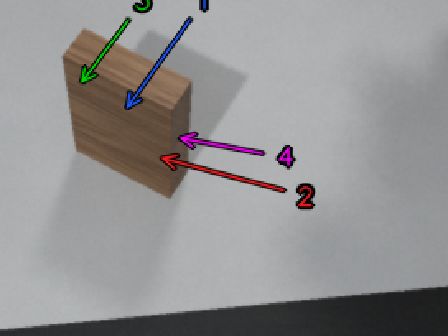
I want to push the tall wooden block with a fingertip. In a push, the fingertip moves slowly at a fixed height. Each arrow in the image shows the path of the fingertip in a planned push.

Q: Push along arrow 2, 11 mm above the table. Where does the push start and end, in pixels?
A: From (283, 190) to (163, 158)

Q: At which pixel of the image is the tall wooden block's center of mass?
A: (129, 118)

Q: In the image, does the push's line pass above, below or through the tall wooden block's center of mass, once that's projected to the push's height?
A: Through it

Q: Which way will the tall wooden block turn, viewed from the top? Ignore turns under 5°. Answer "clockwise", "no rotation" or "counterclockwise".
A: no rotation
